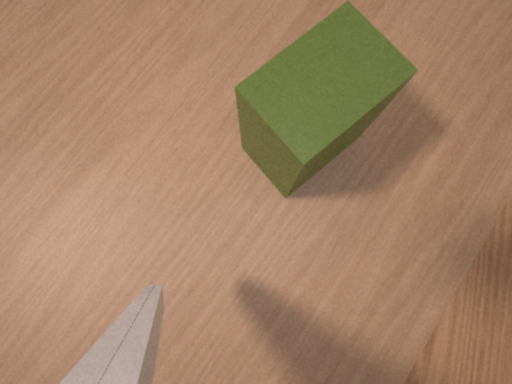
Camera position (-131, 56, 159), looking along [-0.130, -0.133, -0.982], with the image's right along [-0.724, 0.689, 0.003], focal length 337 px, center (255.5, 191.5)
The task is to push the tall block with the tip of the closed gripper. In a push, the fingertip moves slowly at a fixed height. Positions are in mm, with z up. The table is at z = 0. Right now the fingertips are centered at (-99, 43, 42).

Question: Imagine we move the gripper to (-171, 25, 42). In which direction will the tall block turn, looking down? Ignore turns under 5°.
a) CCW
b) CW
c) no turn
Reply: b

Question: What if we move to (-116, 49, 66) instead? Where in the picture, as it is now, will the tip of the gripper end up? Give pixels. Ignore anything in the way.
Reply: (195, 275)

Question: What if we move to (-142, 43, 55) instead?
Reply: (249, 200)

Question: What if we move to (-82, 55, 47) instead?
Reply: (135, 364)
